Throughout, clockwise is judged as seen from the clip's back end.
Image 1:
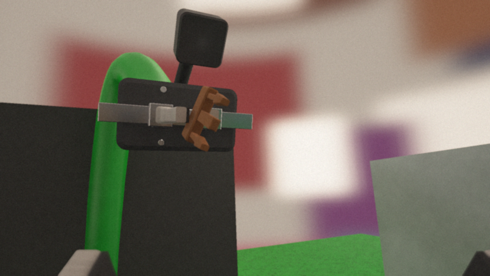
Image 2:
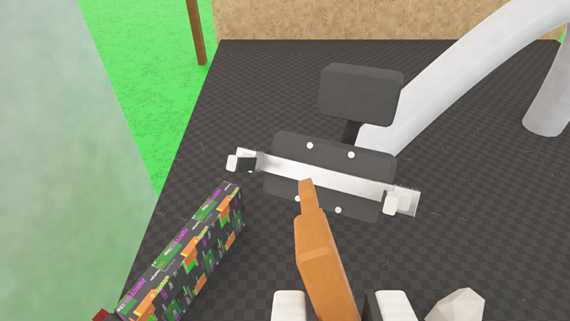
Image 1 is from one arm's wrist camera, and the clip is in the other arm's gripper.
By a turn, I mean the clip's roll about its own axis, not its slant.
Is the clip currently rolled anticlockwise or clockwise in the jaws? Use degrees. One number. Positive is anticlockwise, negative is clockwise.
19
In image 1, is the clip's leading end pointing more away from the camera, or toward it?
Toward
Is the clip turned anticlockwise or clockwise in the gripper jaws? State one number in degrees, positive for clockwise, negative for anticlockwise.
-19
